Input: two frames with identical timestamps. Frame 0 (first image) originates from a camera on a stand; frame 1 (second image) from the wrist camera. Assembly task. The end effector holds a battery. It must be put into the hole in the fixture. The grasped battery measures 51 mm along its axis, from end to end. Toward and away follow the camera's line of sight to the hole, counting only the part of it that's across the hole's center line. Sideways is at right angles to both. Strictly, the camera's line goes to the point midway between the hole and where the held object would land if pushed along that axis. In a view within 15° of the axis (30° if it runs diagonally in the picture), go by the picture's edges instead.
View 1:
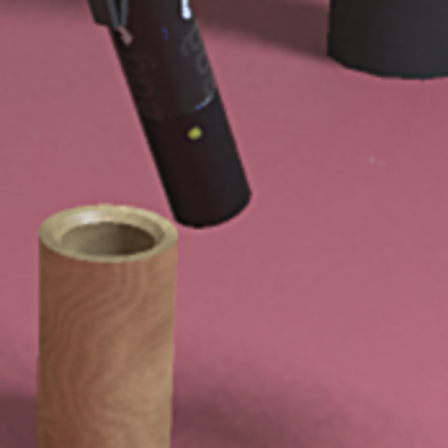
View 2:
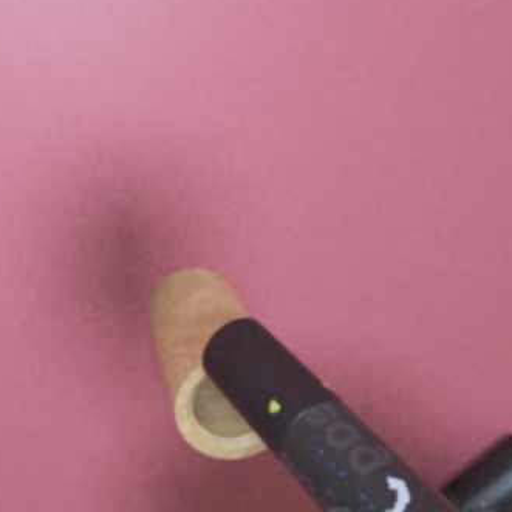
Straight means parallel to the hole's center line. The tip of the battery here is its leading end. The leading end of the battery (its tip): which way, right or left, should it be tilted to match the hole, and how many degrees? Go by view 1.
Left, 18°

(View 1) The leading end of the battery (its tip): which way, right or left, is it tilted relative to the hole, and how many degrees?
Right, 18°
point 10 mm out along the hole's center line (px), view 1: x=109, y=181
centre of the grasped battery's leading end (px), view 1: x=212, y=204

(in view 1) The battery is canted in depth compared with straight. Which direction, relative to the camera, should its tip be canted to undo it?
Toward the camera

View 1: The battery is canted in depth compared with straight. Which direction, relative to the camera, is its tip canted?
Away from the camera

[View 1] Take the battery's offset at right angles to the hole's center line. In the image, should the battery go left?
Yes

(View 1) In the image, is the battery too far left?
No
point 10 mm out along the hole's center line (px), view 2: x=246, y=439
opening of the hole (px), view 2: x=233, y=407
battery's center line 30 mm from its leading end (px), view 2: x=346, y=468
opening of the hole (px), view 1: x=108, y=232

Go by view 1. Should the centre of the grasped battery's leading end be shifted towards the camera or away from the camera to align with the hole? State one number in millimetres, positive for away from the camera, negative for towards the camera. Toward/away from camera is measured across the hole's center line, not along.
8.7

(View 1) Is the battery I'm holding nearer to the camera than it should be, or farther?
It's nearer than it should be.
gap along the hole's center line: 10.0 mm
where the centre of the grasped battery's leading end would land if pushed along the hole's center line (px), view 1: x=209, y=256
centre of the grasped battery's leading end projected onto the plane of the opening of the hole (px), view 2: x=220, y=322
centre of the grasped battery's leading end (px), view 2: x=233, y=348
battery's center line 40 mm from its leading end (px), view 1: x=147, y=10
